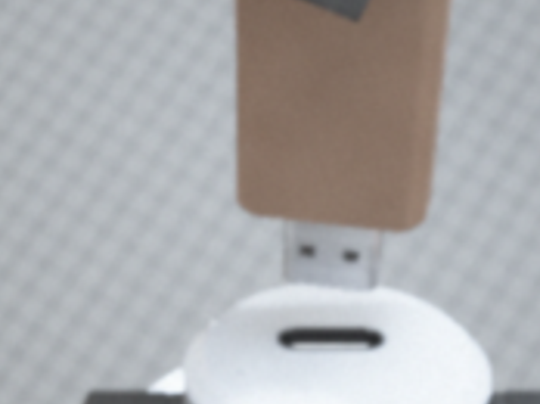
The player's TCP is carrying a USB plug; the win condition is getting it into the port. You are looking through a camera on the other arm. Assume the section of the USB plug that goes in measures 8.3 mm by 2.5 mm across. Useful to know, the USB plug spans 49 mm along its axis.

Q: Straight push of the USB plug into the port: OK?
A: No. Roll the USB plug 14 deg anticlockwise, as seen from its back end. Then slide it straight in.
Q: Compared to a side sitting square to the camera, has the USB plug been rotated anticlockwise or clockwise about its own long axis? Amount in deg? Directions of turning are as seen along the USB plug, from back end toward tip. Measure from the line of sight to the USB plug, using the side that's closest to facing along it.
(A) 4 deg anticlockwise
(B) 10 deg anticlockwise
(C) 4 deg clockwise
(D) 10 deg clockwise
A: D
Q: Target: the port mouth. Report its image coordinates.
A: (331, 339)
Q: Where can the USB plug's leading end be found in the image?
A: (330, 282)
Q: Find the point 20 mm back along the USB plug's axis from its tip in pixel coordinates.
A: (342, 42)
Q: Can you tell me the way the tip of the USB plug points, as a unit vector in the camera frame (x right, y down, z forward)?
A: [0.00, 0.80, 0.60]
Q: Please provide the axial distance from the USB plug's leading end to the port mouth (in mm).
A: 5.7 mm
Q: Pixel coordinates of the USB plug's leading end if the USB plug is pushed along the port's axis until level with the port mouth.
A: (328, 339)
